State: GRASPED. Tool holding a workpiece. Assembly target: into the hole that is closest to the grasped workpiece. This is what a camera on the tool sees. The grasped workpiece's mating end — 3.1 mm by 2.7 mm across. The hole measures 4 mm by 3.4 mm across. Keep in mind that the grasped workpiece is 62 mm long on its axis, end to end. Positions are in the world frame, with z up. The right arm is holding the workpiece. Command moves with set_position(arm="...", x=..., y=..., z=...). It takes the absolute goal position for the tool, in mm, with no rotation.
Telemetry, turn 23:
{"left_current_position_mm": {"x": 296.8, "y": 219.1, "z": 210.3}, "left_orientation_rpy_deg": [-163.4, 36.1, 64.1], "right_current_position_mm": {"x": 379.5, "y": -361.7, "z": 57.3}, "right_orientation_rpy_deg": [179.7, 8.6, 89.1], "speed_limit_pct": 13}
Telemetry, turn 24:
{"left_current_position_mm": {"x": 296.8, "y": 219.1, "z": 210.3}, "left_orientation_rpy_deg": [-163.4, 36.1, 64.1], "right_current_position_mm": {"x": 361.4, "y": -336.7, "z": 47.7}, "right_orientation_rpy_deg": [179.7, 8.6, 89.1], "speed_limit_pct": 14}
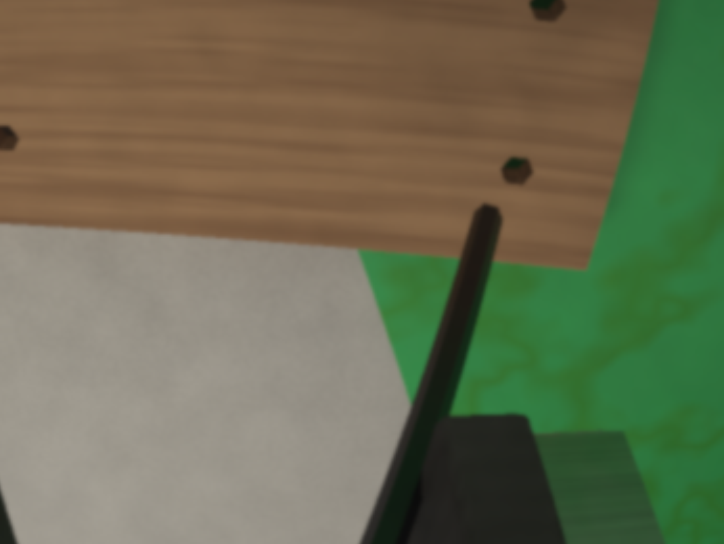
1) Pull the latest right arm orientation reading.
[179.7, 8.6, 89.1]
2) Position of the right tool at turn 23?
{"x": 379.5, "y": -361.7, "z": 57.3}
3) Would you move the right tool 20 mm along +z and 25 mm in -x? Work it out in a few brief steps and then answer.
Now at {"x": 361.4, "y": -336.7, "z": 47.7}
Move by {"x": -25.0, "y": 0.0, "z": 20.0}
x: 361.4 - 25.0 = 336.4
y: -336.7 + 0.0 = -336.7
z: 47.7 + 20.0 = 67.7
Answer: set_position(arm="right", x=336.4, y=-336.7, z=67.7)
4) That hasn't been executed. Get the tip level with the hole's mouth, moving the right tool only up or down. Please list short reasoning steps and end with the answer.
Now at {"x": 361.4, "y": -336.7, "z": 47.7}
Move by {"x": 0.0, "y": 0.0, "z": -8.8}
x: 361.4 + 0.0 = 361.4
y: -336.7 + 0.0 = -336.7
z: 47.7 - 8.8 = 38.9
Answer: set_position(arm="right", x=361.4, y=-336.7, z=38.9)
